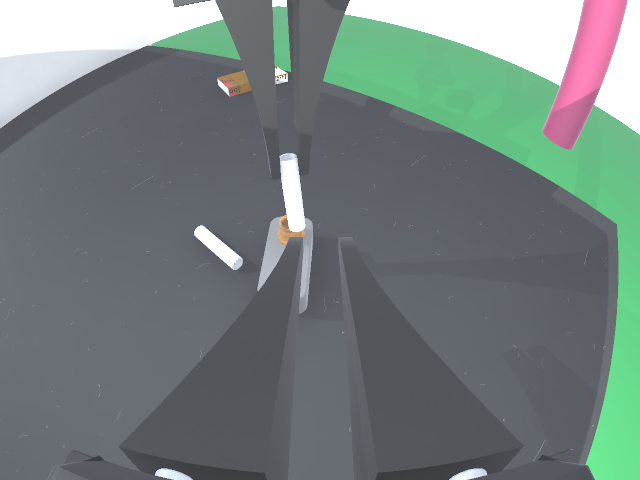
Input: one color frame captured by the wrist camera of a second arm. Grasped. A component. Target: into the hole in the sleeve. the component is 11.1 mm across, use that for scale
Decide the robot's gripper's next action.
Swing the component's top 3.8 degrees right and 11.3 degrees towards the camera, pivoting on its tip. Shift the component 4.5 mm left and 8.2 mm away from the camera. Then slide it straight in.
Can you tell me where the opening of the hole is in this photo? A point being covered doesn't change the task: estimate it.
(290, 222)
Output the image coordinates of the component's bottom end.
(297, 226)
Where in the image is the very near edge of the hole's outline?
(290, 228)
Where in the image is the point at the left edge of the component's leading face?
(289, 227)
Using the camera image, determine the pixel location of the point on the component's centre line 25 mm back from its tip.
(292, 194)
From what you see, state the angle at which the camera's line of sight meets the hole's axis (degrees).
42.8
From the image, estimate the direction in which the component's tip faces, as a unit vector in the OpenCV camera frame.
[0.08, 0.76, 0.64]
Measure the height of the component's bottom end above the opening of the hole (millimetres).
3.8
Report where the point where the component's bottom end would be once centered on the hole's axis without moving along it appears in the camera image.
(289, 218)
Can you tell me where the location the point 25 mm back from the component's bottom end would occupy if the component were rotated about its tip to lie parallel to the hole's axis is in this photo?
(295, 199)
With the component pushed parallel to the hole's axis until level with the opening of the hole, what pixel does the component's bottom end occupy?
(297, 230)
